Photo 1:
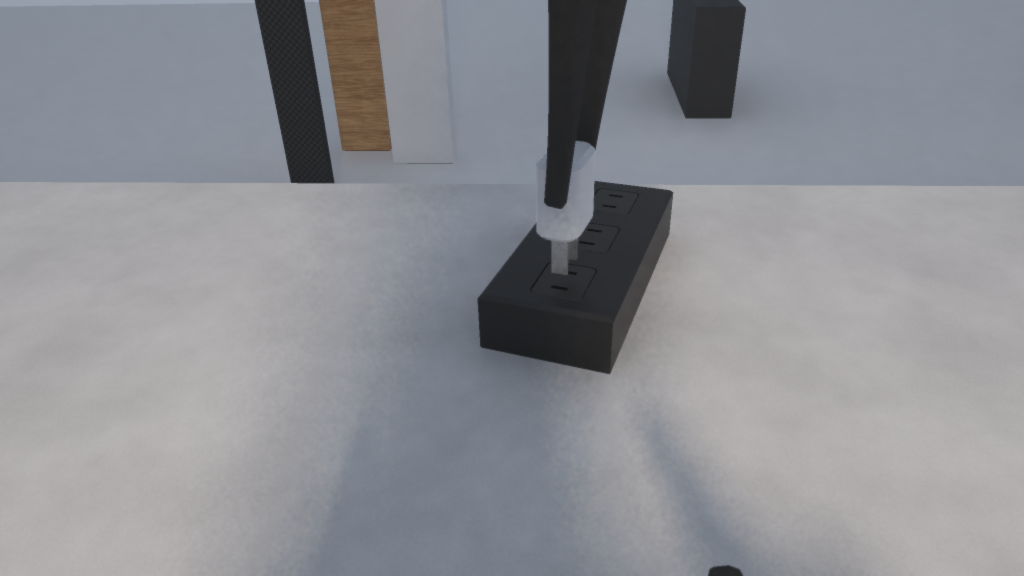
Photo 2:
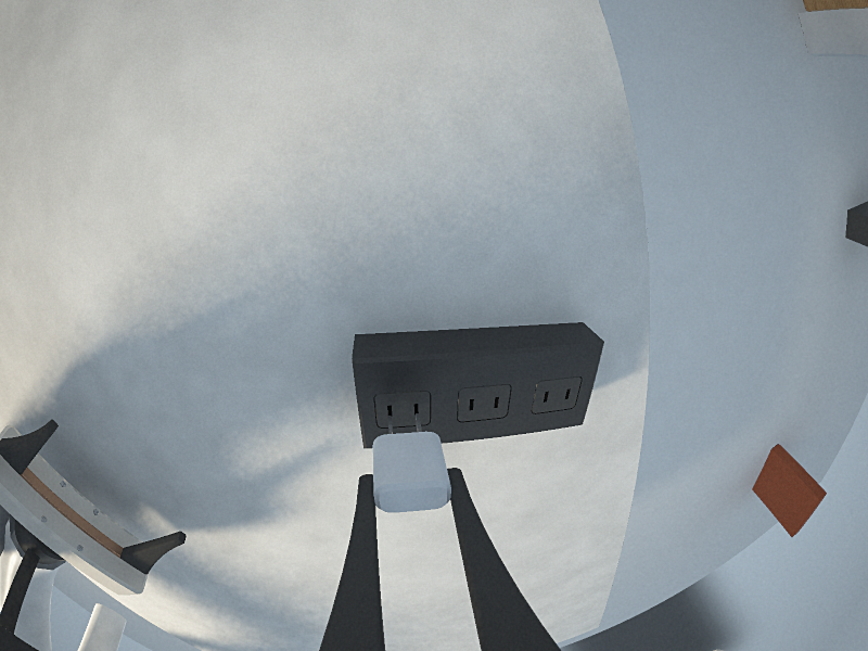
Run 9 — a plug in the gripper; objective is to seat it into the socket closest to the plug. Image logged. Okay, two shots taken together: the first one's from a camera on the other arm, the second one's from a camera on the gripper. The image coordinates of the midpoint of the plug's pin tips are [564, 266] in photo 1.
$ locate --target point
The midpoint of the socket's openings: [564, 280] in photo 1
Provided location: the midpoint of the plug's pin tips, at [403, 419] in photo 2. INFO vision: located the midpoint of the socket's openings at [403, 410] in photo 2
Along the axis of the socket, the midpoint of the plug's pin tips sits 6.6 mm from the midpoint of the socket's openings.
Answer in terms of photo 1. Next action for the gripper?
It's lined up and straight, so guide it straight in.
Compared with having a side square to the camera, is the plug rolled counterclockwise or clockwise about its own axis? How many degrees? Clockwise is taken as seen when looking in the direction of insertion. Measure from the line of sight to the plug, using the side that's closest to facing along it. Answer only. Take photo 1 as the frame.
Clockwise, 17°
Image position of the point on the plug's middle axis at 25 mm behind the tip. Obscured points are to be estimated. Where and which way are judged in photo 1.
[565, 209]
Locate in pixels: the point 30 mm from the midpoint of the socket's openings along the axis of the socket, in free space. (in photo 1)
[565, 212]
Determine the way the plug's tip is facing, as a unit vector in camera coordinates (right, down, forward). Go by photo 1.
[0.03, 0.85, 0.52]
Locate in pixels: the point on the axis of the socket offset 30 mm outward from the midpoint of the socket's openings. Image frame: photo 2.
[408, 454]
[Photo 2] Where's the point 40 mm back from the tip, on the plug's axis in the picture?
[411, 484]
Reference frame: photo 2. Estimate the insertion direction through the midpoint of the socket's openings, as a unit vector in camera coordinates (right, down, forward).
[-0.13, -0.42, 0.90]
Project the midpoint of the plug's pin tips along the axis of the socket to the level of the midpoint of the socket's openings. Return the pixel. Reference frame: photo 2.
[402, 410]
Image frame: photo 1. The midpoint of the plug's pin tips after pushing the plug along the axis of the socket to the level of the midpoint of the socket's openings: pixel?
[564, 280]
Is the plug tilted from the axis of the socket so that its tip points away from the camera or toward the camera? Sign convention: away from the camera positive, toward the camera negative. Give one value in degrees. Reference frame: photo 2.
0
